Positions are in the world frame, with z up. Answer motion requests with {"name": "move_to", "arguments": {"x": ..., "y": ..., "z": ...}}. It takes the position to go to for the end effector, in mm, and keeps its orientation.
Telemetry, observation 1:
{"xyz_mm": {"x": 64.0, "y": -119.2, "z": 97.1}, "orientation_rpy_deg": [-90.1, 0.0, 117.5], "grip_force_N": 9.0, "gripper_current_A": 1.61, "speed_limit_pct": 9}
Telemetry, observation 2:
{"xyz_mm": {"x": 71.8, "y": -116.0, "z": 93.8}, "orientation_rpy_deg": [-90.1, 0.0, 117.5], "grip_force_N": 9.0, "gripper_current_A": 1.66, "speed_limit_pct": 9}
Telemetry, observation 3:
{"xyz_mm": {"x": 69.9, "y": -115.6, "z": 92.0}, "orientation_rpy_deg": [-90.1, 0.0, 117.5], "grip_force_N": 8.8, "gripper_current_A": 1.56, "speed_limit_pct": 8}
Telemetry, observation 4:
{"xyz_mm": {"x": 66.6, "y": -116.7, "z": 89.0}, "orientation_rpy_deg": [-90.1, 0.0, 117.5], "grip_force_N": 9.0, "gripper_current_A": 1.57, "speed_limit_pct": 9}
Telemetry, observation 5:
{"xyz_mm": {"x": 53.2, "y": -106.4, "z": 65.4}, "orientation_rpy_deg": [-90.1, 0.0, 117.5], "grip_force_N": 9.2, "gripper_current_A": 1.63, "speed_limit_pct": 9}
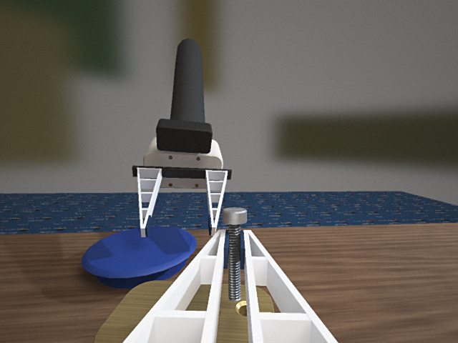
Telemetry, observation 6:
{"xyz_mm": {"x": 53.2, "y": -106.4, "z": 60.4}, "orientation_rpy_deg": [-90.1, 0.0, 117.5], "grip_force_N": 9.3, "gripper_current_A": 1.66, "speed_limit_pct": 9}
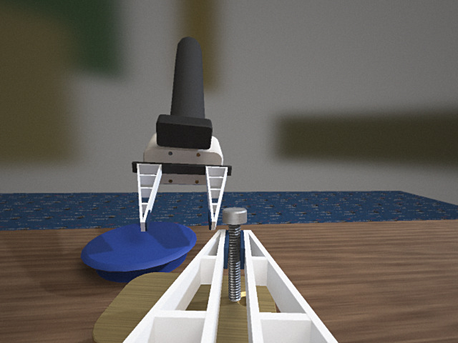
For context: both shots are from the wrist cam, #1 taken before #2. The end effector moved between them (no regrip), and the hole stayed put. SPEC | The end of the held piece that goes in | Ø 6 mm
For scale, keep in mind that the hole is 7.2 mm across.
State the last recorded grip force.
9.3 N
